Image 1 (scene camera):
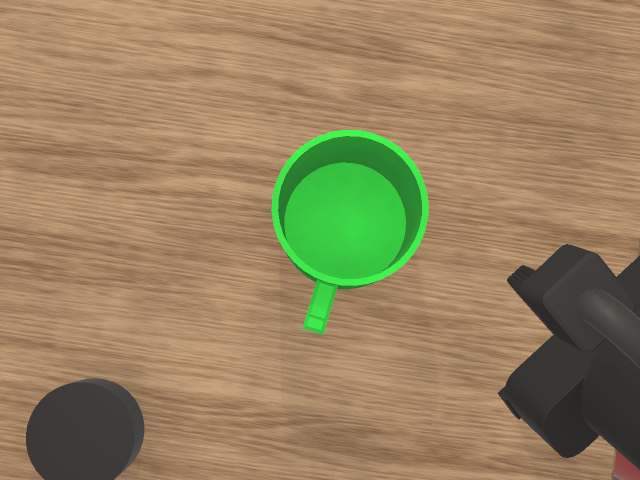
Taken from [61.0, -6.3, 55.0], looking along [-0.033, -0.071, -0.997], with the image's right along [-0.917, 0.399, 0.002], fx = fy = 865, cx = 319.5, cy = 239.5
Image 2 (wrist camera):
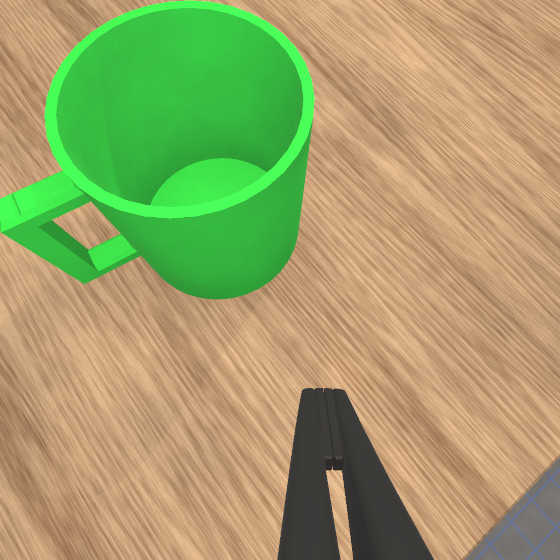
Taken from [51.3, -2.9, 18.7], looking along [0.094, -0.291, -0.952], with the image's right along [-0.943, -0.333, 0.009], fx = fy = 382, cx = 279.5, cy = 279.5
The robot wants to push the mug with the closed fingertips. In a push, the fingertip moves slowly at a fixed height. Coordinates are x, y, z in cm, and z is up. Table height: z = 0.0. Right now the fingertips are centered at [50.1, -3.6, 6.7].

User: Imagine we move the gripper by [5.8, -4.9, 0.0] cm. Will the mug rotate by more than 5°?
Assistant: No.

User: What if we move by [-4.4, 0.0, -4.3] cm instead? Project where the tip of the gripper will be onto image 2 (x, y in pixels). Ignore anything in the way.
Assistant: [415, 434]

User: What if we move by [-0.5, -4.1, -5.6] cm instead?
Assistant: [345, 314]

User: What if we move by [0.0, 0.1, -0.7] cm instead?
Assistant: [319, 395]
